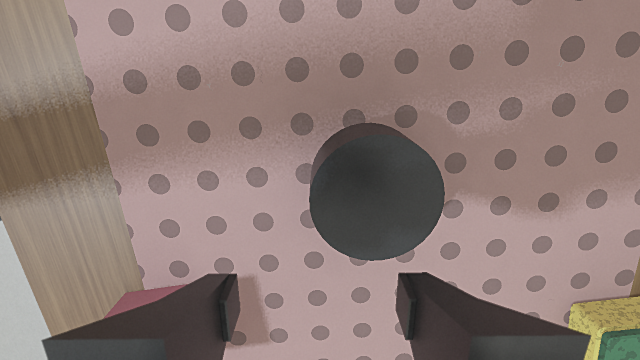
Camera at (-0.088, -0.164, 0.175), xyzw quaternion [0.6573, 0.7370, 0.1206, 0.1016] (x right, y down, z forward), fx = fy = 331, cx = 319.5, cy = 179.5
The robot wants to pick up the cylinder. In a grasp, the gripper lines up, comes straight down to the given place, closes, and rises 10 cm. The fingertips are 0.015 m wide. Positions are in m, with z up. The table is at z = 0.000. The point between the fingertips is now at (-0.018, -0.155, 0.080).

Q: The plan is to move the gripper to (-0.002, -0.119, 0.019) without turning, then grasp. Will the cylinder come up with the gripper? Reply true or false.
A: false

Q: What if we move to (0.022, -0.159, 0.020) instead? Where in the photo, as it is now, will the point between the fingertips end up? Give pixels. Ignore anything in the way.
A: (302, 282)

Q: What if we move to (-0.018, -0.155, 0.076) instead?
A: (317, 283)

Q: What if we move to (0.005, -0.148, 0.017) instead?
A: (326, 254)

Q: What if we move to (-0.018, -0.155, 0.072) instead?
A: (317, 277)
